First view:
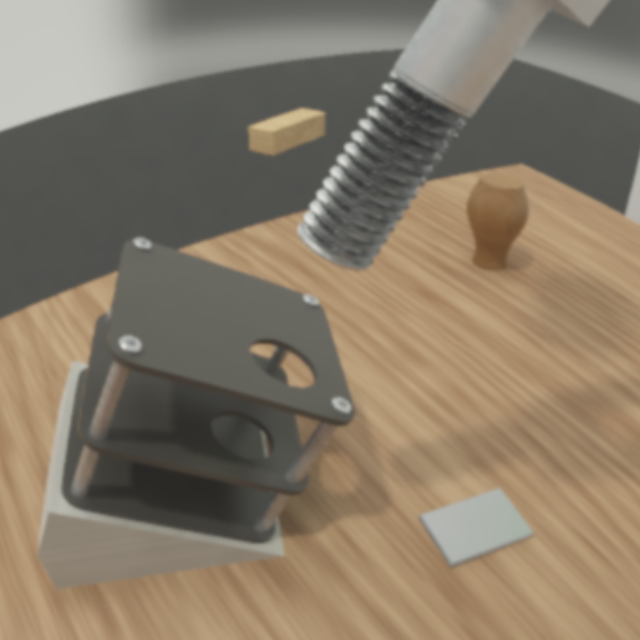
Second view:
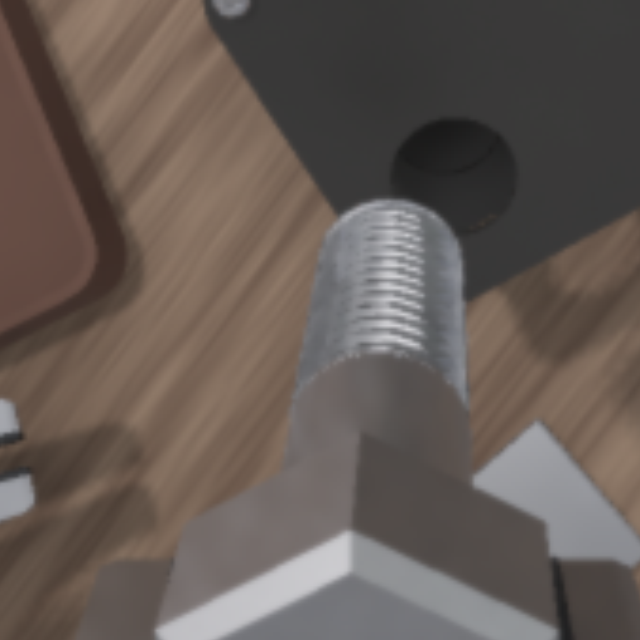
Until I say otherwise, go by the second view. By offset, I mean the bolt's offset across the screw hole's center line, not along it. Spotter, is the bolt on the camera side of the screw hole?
Yes
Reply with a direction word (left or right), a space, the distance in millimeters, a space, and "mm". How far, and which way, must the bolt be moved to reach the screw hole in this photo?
right 11 mm
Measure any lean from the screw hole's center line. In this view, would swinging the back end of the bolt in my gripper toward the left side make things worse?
Yes
